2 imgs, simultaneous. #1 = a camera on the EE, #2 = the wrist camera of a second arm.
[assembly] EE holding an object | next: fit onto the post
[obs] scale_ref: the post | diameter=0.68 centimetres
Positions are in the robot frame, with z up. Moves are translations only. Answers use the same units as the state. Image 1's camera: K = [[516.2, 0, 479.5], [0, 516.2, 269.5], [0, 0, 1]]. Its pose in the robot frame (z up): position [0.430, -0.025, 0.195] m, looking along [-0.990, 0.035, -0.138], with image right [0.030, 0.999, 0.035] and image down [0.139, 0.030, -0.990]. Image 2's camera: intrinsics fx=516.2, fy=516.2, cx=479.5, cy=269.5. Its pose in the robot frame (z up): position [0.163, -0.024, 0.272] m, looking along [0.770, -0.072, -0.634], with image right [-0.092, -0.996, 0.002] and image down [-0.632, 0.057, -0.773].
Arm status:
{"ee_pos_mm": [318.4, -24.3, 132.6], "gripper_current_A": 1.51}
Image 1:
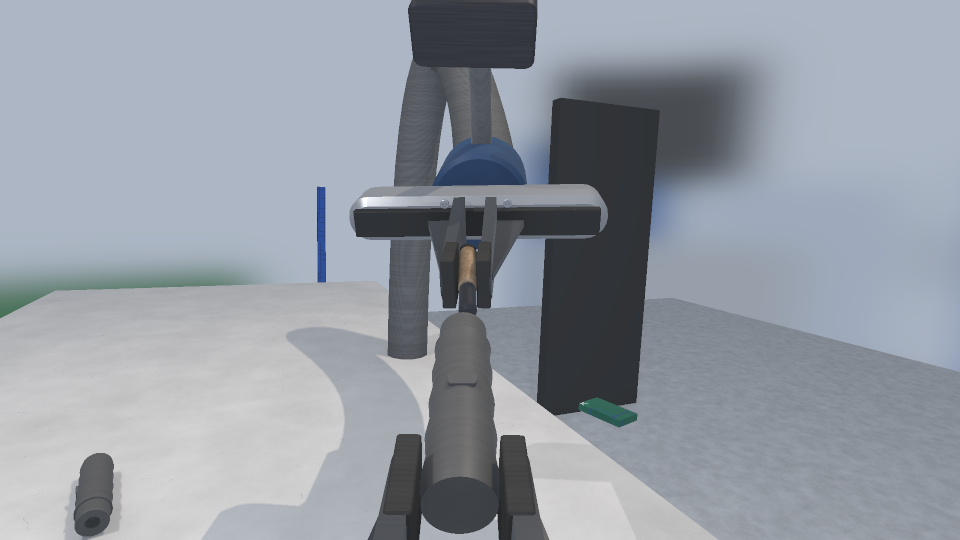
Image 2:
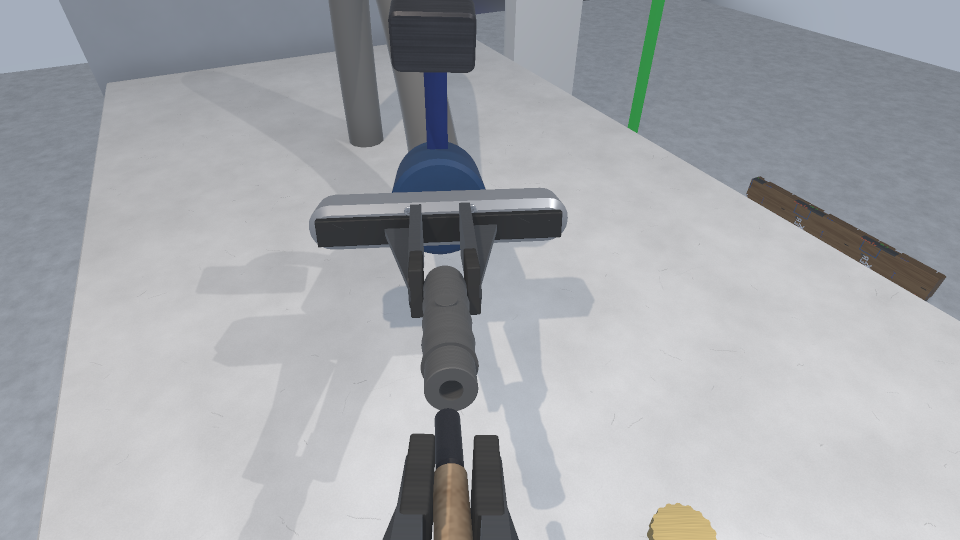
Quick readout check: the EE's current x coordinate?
318.4
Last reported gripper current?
1.51 A
